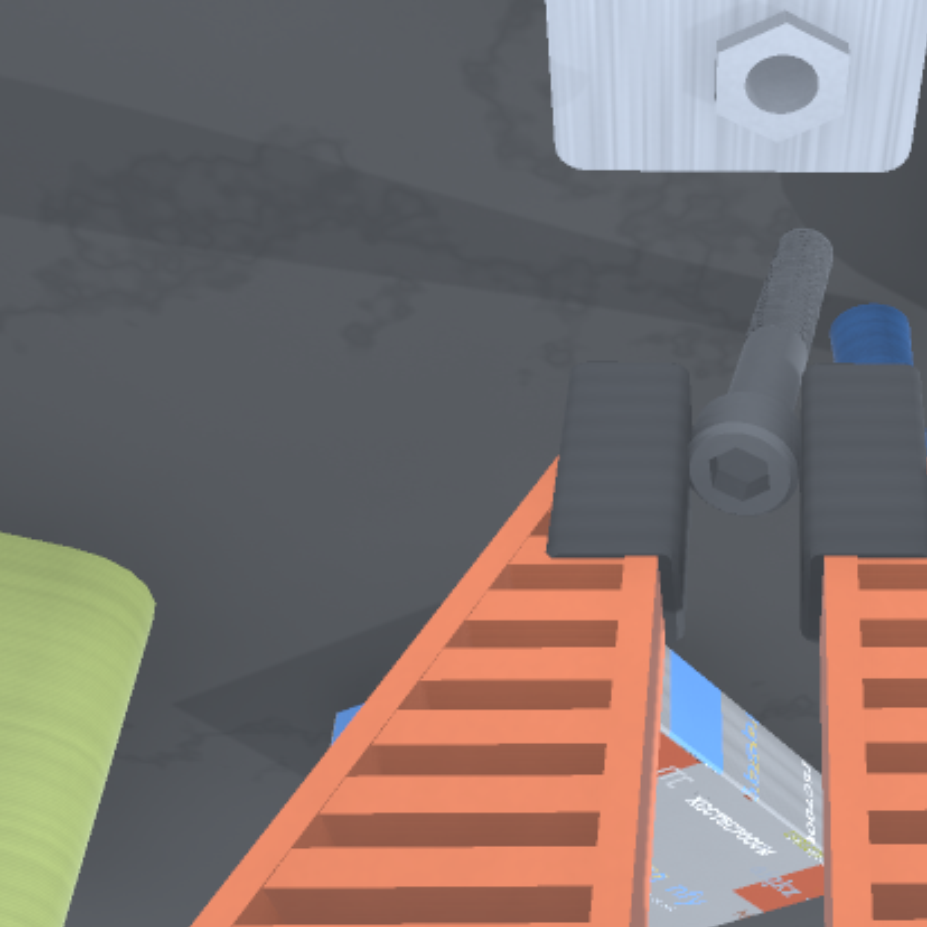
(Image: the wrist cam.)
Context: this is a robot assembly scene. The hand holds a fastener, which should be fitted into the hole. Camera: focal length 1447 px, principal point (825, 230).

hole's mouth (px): (781, 84)
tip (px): (805, 252)
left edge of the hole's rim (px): (745, 88)
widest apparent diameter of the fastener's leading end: 57 px
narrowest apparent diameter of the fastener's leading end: 49 px
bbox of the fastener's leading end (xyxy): [776, 227, 833, 276]
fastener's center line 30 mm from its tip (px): (753, 426)
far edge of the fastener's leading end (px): (806, 276)
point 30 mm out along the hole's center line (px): (801, 298)
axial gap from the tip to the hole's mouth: 12 mm
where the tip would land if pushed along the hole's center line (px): (797, 171)
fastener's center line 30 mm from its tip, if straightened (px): (828, 495)
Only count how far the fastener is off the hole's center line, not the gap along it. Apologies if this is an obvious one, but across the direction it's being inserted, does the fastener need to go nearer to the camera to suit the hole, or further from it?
nearer
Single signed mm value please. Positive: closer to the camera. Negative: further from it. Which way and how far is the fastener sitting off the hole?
-12
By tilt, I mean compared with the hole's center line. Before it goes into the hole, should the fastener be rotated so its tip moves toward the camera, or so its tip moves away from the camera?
It should be rotated so its tip moves toward the camera.
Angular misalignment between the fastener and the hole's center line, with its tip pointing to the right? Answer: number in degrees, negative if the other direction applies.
+11
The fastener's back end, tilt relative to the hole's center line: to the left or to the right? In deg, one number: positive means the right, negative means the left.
-11
